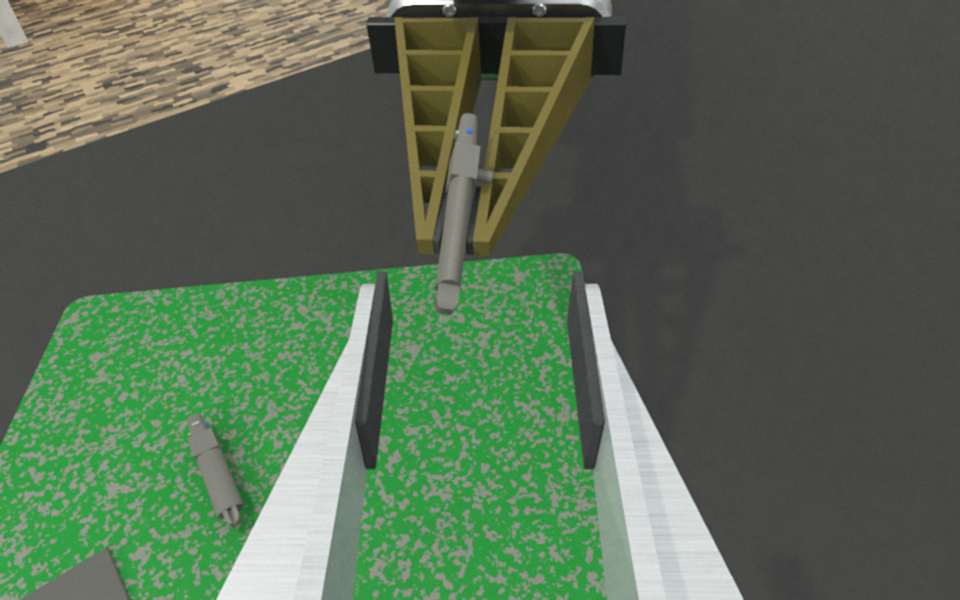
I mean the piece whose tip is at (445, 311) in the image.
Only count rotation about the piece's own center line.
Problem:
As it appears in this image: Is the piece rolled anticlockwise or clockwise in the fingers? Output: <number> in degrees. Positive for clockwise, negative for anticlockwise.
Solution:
17
